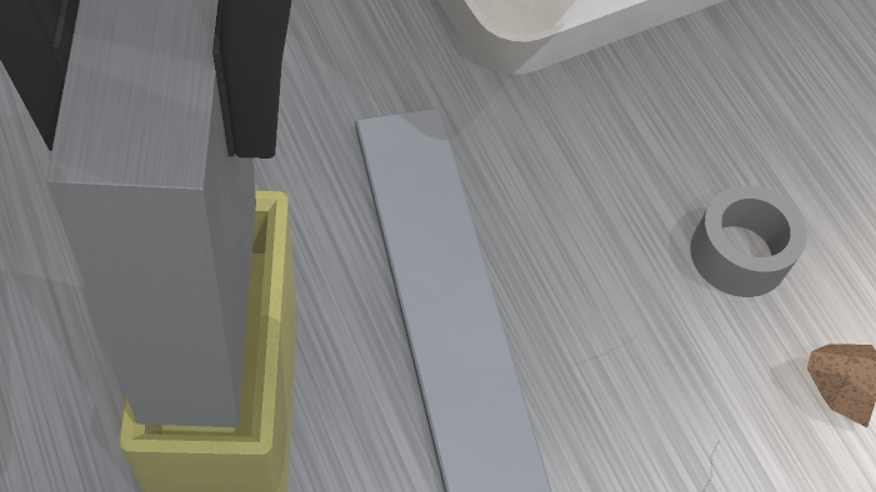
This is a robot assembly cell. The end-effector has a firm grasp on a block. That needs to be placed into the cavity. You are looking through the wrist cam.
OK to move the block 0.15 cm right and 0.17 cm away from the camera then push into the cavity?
Yes. It's already straight, so go ahead.
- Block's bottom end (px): x=199, y=307
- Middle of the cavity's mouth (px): x=208, y=312
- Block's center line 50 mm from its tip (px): x=174, y=171
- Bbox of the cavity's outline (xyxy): [142, 203, 267, 432]
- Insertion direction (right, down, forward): [-0.04, 0.46, 0.89]
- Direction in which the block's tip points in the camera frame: [-0.08, 0.45, 0.89]
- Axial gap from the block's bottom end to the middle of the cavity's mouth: 0.58 cm
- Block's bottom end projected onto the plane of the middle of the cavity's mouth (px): x=203, y=320
